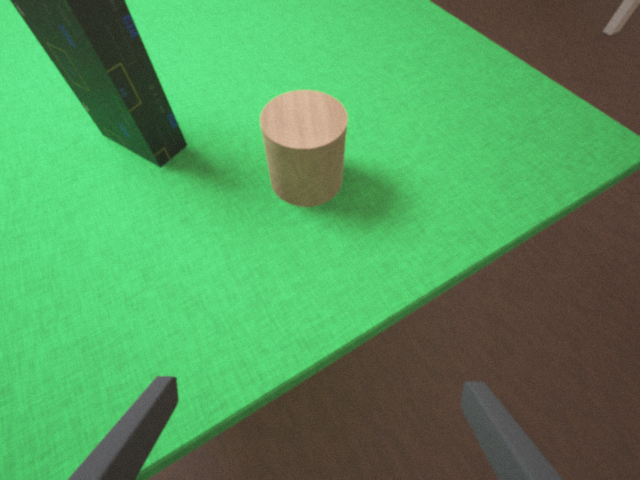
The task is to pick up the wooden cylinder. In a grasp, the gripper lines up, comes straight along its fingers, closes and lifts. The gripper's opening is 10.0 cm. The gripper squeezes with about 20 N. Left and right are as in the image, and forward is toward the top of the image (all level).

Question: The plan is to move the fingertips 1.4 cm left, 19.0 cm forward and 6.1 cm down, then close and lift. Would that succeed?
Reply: Yes

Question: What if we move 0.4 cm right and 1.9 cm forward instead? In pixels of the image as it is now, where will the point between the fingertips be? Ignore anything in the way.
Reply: [329, 338]

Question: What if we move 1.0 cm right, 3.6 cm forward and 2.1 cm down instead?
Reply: [341, 313]

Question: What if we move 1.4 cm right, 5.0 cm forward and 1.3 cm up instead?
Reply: [354, 249]

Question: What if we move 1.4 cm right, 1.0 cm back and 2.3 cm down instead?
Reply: [354, 426]
